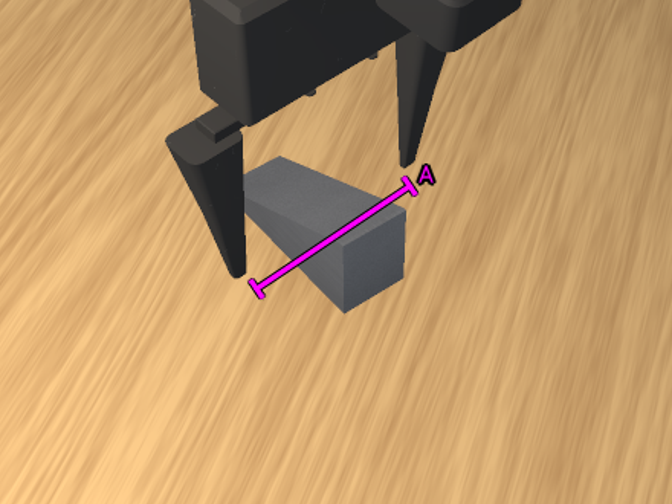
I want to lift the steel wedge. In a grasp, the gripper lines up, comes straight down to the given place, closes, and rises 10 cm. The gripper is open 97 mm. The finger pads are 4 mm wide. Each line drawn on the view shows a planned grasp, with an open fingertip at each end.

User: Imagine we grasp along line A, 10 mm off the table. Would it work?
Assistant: Yes
